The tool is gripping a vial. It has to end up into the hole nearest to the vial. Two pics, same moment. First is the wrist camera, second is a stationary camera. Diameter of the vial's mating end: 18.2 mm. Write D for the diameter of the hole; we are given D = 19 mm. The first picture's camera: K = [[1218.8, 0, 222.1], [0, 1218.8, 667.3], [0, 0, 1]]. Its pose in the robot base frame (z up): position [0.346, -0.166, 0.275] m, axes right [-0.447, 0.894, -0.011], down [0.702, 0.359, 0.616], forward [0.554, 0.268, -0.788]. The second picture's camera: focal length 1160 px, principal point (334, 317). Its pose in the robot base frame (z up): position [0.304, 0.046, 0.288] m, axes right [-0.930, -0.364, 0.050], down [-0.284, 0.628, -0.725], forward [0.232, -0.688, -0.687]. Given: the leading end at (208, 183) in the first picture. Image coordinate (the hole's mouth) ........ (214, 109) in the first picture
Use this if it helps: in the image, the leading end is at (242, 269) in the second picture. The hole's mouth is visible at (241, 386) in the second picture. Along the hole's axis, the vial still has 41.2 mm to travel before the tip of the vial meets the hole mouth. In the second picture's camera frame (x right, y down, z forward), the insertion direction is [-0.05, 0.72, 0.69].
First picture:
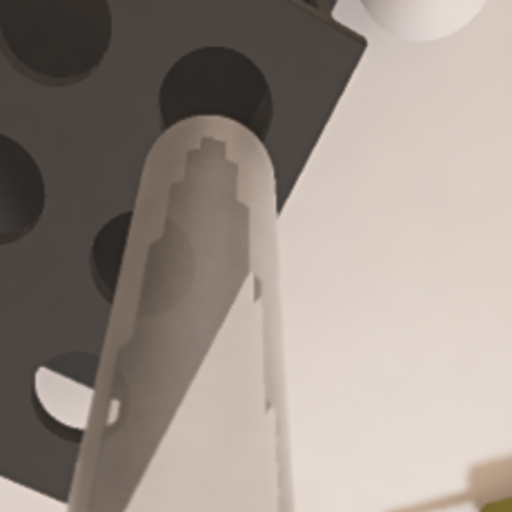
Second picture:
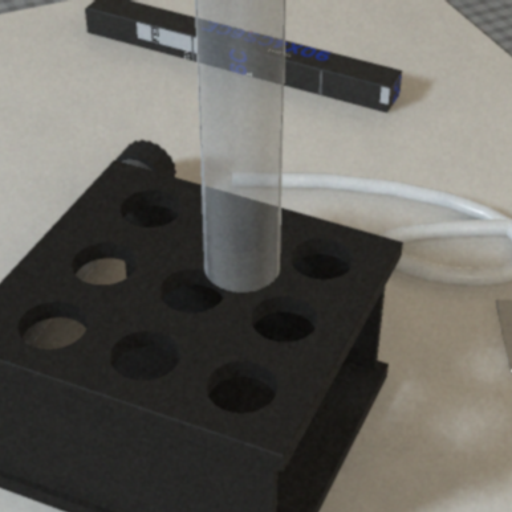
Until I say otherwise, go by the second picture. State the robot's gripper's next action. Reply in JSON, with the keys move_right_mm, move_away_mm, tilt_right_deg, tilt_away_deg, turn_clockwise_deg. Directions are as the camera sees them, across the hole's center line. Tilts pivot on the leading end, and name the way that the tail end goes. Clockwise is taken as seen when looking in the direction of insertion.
{"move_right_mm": -0.3, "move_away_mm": -0.2, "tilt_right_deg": 0, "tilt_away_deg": 0, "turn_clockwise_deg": 0}
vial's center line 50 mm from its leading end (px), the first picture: (197, 326)
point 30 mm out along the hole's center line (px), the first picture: (211, 162)
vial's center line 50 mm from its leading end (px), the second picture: (241, 92)
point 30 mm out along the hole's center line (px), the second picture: (241, 304)
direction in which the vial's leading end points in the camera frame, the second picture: [-0.05, 0.73, 0.68]
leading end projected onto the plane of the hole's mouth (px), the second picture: (243, 385)
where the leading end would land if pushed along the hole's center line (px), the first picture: (213, 107)
